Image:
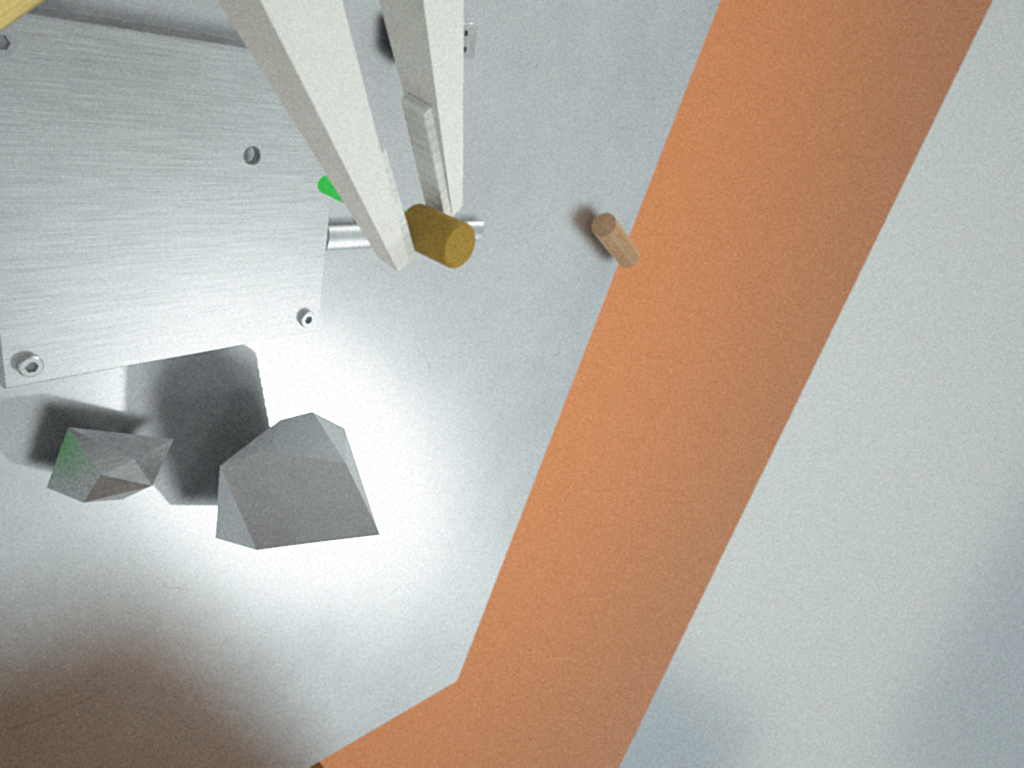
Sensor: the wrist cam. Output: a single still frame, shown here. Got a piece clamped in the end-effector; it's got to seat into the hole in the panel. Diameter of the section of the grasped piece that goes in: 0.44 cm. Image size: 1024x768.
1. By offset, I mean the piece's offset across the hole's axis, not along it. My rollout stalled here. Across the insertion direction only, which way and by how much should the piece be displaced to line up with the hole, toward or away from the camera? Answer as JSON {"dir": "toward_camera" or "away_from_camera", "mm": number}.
{"dir": "away_from_camera", "mm": 2}

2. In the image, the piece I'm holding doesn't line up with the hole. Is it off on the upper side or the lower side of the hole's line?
upper

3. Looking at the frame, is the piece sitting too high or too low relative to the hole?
Too high

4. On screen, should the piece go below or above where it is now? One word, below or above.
below
